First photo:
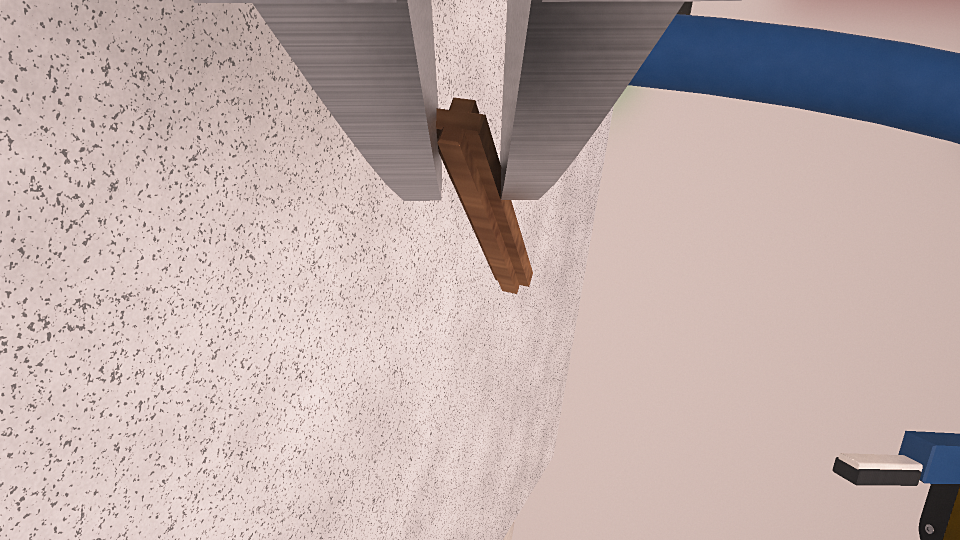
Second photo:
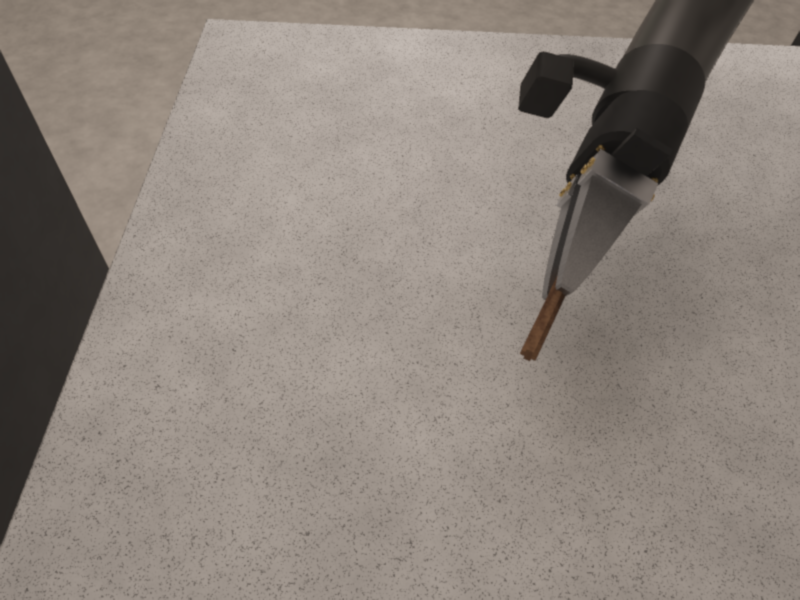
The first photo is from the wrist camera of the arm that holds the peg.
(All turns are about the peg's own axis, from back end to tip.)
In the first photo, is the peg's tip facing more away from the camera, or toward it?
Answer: Away

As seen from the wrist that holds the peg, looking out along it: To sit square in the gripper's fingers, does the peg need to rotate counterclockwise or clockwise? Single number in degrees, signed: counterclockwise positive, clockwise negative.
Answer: 17.1

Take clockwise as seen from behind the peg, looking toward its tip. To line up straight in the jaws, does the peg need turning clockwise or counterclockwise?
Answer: Counterclockwise

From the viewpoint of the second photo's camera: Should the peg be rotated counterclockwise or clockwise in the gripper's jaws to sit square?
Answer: Clockwise

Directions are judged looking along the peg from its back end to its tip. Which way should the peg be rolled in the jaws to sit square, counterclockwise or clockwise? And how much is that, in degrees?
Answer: Counterclockwise, 17.1 degrees
